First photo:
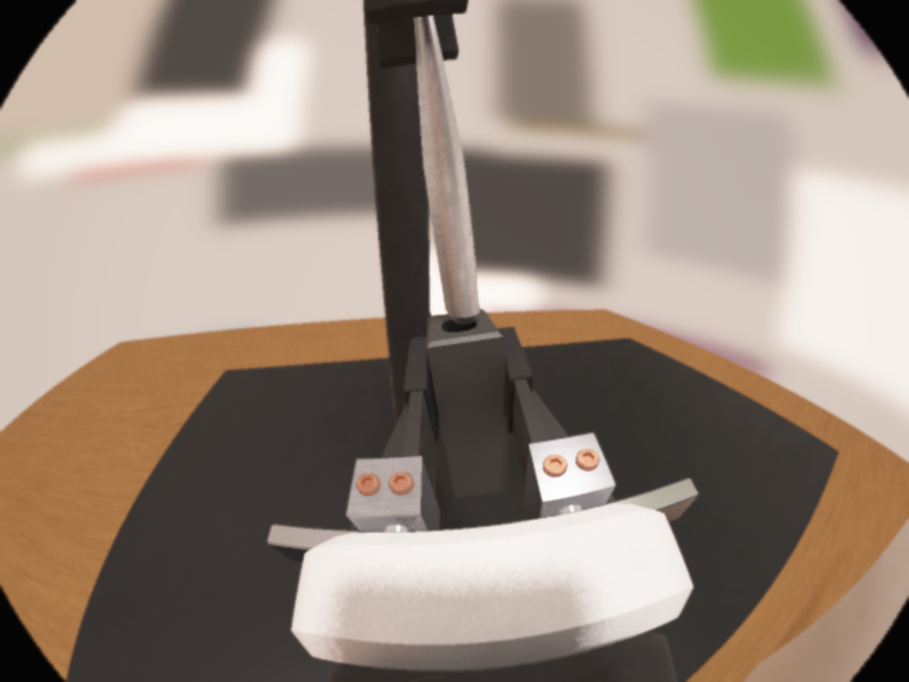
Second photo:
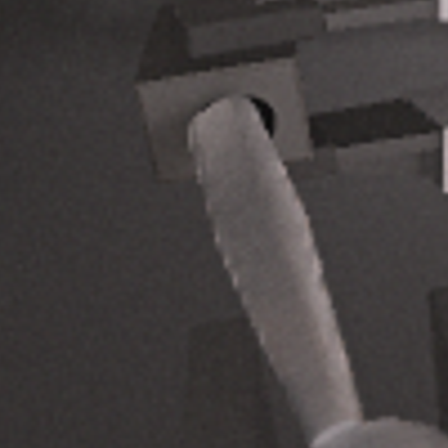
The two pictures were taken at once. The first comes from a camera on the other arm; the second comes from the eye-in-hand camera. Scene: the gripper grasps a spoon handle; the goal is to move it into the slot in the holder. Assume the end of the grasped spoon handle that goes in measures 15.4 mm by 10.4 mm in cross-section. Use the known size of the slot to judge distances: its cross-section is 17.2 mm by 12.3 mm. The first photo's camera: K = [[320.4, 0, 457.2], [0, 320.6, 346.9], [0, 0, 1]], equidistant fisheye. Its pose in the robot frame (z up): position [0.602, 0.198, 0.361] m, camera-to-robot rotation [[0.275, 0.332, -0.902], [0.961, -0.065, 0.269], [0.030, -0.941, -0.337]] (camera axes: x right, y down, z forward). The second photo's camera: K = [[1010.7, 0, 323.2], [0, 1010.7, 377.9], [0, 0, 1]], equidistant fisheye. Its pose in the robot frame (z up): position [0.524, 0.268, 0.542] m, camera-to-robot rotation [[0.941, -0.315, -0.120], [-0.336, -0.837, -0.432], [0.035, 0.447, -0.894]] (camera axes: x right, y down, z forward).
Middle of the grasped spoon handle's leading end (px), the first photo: (463, 319)
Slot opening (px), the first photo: (458, 324)
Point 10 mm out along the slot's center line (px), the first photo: (455, 297)
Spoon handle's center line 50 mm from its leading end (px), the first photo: (445, 177)
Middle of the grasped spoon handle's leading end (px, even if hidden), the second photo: (220, 119)
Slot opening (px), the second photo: (235, 124)
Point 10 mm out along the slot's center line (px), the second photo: (235, 141)
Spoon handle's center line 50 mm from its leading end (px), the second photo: (257, 218)
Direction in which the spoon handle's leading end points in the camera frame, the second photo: [-0.21, -0.56, 0.80]
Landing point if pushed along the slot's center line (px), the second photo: (220, 118)
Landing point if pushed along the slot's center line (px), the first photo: (463, 321)

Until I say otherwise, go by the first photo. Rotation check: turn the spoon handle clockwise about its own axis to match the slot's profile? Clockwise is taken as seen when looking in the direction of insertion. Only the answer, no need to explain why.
Yes

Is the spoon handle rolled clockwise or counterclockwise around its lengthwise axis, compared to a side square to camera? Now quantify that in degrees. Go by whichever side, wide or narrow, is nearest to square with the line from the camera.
Counterclockwise, 25°

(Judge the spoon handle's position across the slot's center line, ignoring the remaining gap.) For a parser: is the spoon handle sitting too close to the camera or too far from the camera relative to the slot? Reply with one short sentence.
It is too far from the camera.

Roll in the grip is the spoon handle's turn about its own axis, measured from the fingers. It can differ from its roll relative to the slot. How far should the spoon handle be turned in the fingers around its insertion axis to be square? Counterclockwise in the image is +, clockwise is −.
-21°

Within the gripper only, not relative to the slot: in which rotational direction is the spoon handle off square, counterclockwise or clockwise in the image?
Counterclockwise

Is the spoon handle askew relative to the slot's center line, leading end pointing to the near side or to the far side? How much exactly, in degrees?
Far side, 8°

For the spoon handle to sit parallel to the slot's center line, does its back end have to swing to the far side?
Yes

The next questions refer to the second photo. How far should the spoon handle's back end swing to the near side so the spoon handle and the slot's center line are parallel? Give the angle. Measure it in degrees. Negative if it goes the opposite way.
-2

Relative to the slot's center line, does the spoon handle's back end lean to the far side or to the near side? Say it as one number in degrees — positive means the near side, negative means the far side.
2
